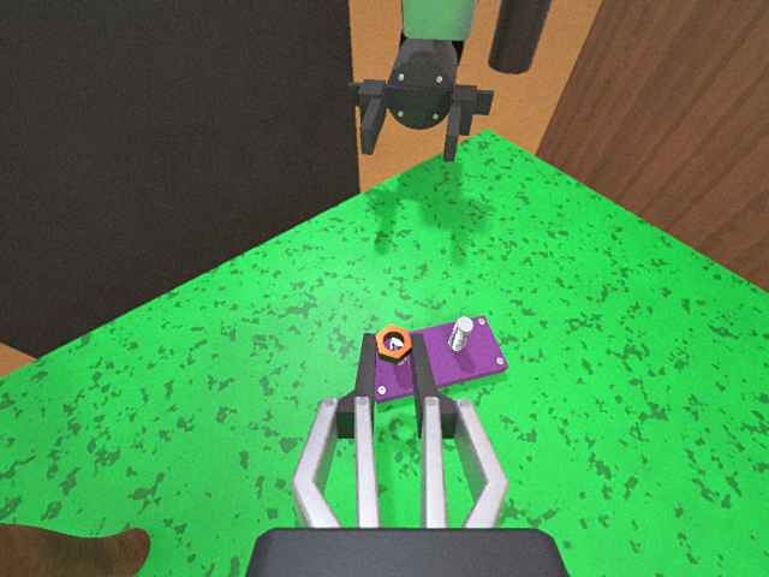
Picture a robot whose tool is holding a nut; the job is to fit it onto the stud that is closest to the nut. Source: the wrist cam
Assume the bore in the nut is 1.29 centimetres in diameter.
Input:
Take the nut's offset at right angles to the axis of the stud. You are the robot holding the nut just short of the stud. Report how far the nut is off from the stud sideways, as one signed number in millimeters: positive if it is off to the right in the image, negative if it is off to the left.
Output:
-4.1 mm
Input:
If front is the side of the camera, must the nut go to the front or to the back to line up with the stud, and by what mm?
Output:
To the back, 14.4 mm.
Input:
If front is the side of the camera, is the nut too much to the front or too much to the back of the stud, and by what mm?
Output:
Too much to the front, 14.4 mm.
